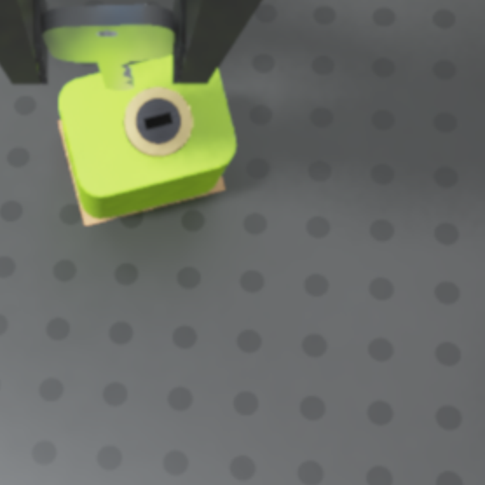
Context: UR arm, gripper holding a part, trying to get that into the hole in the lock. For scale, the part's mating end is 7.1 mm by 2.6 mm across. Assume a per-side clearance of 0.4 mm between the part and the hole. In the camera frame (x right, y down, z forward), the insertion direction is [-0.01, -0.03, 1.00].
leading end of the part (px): (120, 85)
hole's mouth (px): (158, 121)
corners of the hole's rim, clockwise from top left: (143, 118), (170, 111), (173, 123), (146, 130)
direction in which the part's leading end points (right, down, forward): [0.06, -0.15, 0.99]
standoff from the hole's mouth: 24.8 mm
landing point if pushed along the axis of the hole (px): (118, 116)
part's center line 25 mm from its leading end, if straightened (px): (122, 46)
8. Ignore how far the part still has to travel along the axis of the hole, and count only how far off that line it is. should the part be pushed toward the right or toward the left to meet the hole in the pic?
toward the right
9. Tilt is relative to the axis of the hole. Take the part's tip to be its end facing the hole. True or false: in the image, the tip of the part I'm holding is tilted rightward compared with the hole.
True
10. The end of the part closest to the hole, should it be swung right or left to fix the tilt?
It should be swung left.
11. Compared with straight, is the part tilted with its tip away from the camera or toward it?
It's tilted with its tip away from the camera.
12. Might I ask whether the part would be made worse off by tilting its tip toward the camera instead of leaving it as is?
No
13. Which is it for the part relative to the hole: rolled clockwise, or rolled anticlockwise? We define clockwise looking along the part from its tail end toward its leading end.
clockwise
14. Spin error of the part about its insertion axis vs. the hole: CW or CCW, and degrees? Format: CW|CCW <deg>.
CW 14
